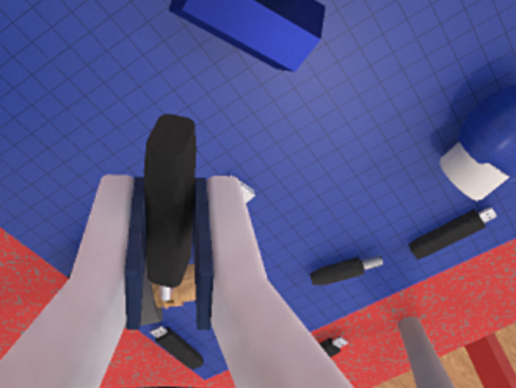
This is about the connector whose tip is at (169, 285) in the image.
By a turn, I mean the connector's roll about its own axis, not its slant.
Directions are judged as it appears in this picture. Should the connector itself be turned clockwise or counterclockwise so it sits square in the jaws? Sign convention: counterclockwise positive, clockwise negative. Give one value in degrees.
17.1
